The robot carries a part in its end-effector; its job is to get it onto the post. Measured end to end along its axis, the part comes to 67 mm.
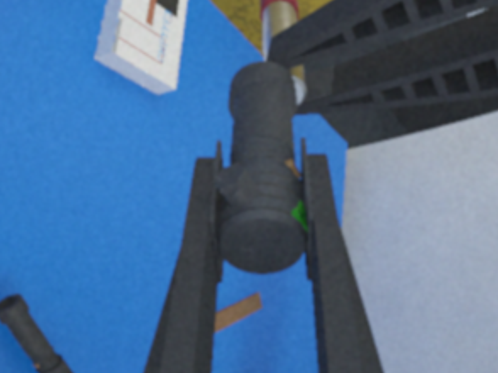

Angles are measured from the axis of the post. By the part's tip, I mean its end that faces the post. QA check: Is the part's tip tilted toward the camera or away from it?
The tip is tilted 3° away from the camera.
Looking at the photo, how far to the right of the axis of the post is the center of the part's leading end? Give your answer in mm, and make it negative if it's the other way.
-7.2
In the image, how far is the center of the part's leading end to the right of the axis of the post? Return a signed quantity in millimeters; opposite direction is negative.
-7.2
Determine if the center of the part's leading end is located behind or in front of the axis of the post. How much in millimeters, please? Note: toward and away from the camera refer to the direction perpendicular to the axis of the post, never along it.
in front, 2.9 mm
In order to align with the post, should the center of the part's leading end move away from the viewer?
yes
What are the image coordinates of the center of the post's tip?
(285, 94)
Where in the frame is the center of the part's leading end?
(262, 89)
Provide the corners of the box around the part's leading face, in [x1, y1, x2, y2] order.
[229, 60, 295, 117]
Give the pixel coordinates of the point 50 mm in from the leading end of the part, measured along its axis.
(262, 196)
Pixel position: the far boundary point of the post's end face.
(285, 108)
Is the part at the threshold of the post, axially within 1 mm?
yes
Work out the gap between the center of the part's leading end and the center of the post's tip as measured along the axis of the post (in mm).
0.8 mm
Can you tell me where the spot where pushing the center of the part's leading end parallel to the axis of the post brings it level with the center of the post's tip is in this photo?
(262, 88)
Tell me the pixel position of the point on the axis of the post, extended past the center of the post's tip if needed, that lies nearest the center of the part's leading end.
(285, 96)
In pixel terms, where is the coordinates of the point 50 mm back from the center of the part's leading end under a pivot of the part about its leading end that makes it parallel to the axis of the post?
(263, 205)
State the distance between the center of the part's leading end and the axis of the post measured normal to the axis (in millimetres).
7.8 mm
